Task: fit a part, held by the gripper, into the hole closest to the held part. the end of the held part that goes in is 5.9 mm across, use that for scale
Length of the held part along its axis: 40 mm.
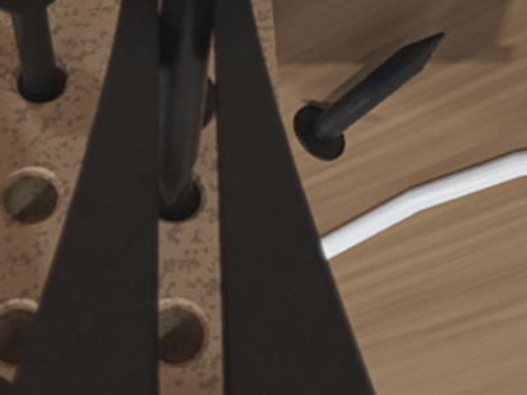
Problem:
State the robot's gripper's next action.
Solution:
Tilt the part's back end 5° to the left and 11° toward the viewer, pivoting on its tip. Shift the part 3 mm toward the viewer. Then guide it straight in.
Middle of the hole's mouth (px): (174, 332)
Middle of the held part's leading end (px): (169, 202)
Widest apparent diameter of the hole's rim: 60 px
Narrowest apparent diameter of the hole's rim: 57 px
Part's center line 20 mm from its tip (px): (180, 85)
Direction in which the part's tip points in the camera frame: [-0.05, 0.78, 0.62]
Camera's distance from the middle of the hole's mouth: 17.0 cm
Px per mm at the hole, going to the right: 6.9
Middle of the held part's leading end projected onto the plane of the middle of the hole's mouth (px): (173, 312)
